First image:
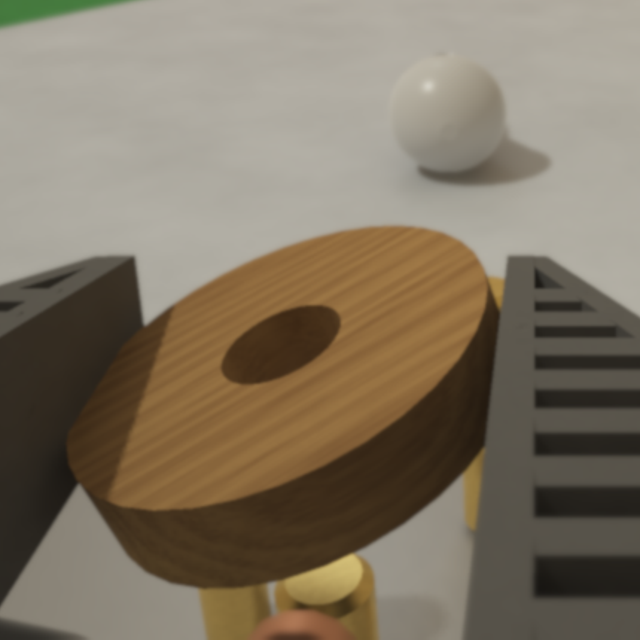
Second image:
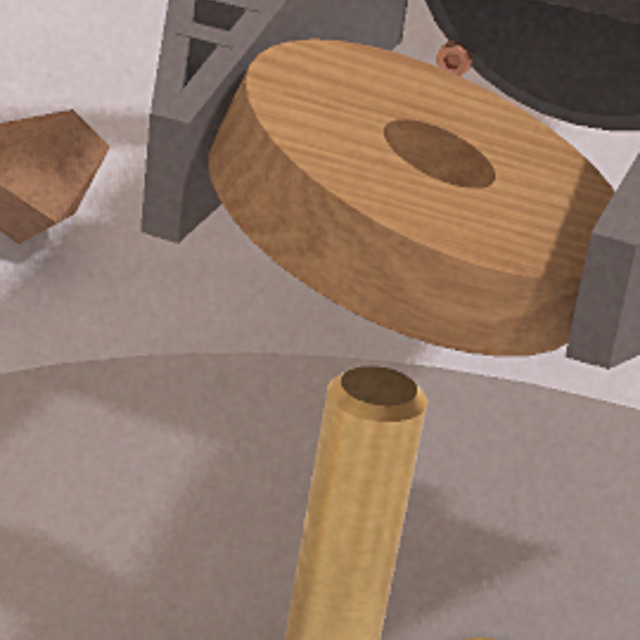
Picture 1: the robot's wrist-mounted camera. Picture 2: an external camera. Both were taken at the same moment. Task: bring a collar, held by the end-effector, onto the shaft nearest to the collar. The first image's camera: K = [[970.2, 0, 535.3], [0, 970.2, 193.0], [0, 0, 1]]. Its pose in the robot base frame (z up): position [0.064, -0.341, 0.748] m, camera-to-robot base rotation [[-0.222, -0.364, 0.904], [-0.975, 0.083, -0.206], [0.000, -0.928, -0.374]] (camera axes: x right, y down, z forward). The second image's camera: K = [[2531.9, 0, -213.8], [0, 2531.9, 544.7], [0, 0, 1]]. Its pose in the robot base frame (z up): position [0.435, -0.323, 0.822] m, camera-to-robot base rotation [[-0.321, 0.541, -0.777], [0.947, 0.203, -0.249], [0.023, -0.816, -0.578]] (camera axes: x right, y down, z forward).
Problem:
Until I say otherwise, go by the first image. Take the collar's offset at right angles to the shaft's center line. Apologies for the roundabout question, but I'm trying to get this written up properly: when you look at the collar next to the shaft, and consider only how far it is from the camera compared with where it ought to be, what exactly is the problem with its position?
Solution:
It's too far from the camera
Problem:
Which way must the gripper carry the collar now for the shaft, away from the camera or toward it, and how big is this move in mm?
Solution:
Toward the camera, 1.6 mm.
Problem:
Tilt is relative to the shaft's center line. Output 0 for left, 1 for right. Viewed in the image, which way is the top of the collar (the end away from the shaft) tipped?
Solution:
0
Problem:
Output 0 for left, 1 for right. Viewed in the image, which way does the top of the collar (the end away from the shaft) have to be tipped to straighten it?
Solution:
1
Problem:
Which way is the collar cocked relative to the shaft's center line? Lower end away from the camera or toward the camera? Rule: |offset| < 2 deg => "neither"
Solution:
neither
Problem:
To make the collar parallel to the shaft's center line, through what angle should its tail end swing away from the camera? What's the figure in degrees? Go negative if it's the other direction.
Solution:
+1
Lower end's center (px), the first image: [318, 416]
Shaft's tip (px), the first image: [323, 575]
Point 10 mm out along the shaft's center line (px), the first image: [316, 509]
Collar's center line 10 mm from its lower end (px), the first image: [284, 349]
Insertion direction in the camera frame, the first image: [0.00, 0.93, 0.37]
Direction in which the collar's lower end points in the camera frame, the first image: [0.27, 0.85, 0.45]
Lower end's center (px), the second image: [396, 231]
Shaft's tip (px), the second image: [379, 385]
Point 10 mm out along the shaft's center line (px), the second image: [392, 314]
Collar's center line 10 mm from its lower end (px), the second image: [435, 160]
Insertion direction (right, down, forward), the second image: [-0.02, 0.82, 0.58]
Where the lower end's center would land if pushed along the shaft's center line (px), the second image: [367, 390]
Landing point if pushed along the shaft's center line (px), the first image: [332, 564]
